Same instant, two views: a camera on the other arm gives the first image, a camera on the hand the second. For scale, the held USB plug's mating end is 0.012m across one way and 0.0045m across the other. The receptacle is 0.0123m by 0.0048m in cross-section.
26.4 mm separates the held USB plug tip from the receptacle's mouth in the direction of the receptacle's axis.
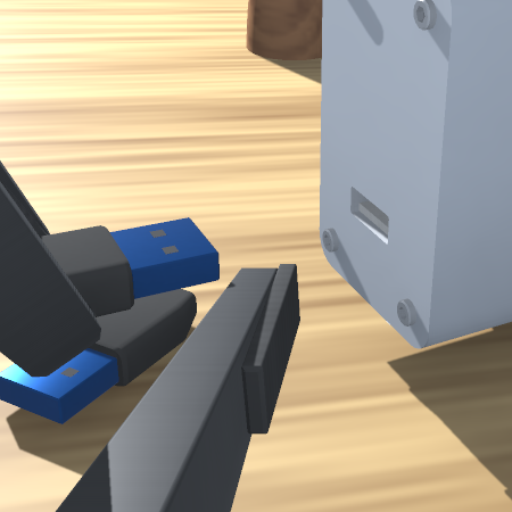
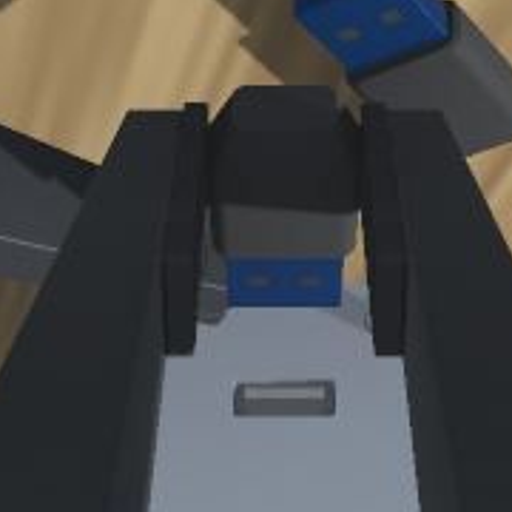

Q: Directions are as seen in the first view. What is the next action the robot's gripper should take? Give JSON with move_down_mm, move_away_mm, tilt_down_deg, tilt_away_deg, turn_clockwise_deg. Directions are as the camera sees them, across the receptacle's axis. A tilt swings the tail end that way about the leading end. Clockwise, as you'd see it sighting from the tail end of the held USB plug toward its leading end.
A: {"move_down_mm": 0.1, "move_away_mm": 0.1, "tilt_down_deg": 0, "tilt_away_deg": 0, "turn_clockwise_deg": 0}
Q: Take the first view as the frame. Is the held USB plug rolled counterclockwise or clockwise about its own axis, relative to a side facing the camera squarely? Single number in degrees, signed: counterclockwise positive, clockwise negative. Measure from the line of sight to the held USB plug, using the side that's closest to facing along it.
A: -30
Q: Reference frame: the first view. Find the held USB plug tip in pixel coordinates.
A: x=204, y=247
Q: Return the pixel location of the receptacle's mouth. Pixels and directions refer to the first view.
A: x=369, y=214
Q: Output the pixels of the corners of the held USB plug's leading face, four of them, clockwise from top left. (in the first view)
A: x=189, y=216, x=219, y=252, x=220, y=280, x=191, y=243
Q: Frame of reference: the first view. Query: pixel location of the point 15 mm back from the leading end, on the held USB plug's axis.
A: x=96, y=270
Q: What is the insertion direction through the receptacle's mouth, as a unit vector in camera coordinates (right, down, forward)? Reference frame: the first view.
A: [0.84, -0.18, 0.51]
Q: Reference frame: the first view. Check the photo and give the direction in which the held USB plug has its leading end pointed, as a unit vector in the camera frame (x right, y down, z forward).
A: [0.84, -0.18, 0.51]
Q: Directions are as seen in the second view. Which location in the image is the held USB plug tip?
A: x=284, y=289
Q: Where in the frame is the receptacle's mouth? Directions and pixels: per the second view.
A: x=284, y=397
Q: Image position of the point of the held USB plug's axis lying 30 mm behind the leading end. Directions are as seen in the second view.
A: x=284, y=123
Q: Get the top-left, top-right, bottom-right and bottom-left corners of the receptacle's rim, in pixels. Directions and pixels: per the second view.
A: x=233, y=379, x=334, y=379, x=335, y=416, x=233, y=416
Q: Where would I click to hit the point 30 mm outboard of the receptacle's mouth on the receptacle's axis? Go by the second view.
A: x=284, y=271
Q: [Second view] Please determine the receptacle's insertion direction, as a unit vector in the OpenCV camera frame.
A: [0.00, 0.64, 0.77]
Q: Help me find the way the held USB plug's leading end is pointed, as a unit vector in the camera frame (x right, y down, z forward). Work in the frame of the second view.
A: [0.00, 0.64, 0.77]
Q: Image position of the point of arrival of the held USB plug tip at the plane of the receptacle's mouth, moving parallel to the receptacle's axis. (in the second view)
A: x=284, y=398
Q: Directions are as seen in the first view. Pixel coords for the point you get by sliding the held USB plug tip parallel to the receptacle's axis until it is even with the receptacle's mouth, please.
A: x=369, y=213
